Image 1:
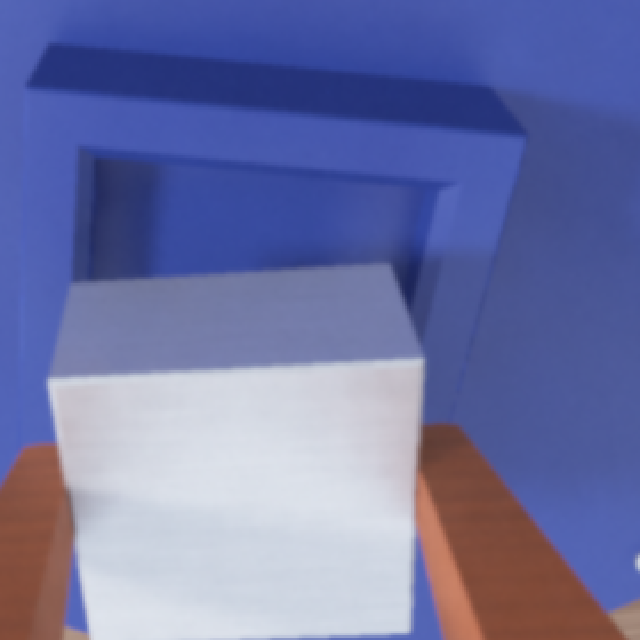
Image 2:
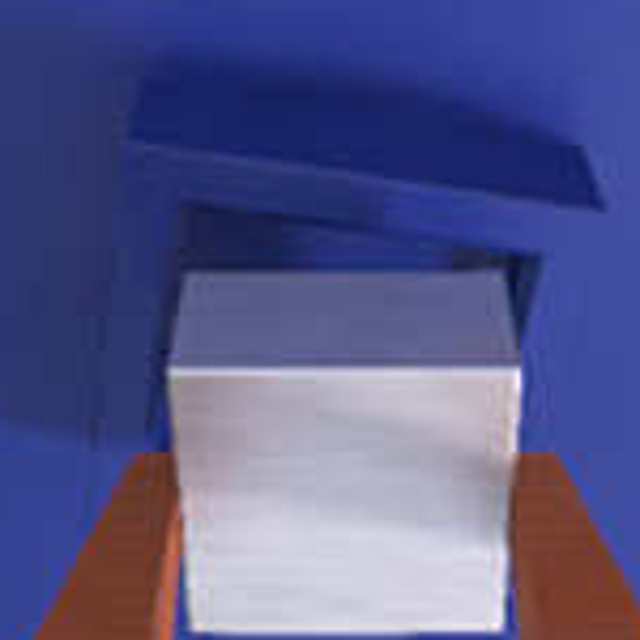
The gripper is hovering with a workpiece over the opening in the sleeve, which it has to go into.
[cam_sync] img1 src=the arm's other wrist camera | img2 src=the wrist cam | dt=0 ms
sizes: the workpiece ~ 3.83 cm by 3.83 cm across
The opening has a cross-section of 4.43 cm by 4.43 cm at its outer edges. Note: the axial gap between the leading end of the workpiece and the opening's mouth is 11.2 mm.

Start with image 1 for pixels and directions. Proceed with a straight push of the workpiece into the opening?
No. Roll the workpiece 9.8 deg clockwise, as seen from its back end. Shift the workpiece 4.4 mm closer to the camera. Then slide it straight in.
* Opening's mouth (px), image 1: [245, 331]
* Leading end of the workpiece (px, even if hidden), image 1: [236, 403]
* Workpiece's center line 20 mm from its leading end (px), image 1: [241, 502]
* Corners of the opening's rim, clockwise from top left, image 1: [92, 162], [442, 196], [375, 475], [77, 446]
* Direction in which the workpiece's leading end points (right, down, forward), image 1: [0.03, -0.51, 0.86]
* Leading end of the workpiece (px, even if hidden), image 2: [344, 402]
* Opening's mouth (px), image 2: [330, 383]
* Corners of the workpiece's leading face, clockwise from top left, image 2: [190, 274], [497, 273], [484, 517], [205, 518]
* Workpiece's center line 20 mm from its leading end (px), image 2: [344, 498]
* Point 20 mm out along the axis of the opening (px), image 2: [331, 471]
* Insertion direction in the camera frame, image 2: [-0.03, -0.46, 0.89]
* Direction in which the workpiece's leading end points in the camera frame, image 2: [-0.01, -0.46, 0.89]
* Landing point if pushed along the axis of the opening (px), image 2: [342, 355]
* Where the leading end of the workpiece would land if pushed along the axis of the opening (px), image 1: [234, 359]
